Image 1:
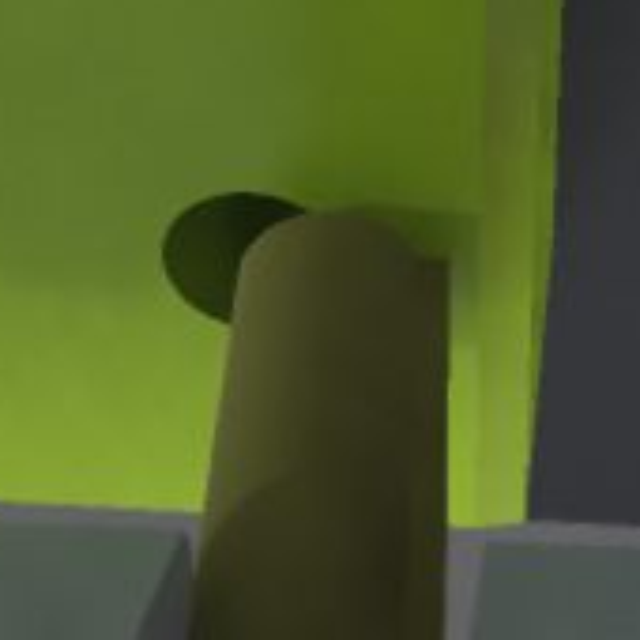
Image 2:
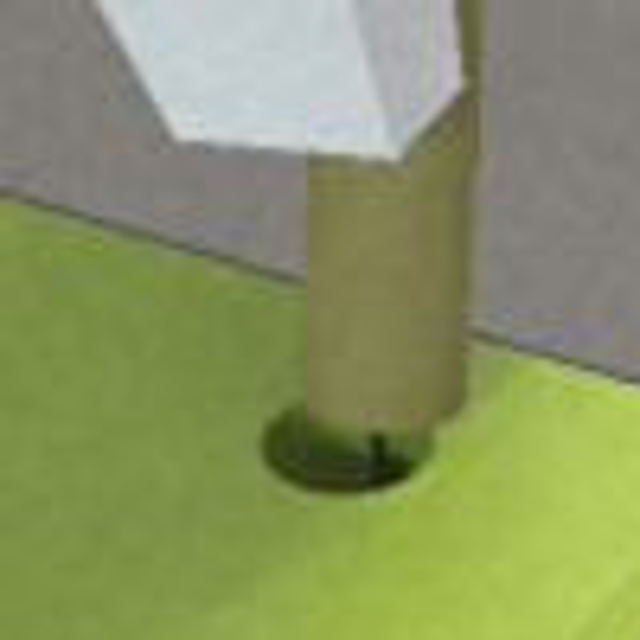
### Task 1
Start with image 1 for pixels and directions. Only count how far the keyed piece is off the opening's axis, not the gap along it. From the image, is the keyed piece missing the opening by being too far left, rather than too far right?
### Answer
No

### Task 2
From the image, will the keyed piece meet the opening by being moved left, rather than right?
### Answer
Yes

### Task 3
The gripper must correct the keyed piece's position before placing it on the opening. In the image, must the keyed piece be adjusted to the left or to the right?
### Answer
To the left

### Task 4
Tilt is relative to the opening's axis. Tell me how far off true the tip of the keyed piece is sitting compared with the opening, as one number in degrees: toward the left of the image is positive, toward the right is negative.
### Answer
6°

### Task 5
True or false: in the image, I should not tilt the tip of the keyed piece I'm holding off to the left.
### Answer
True
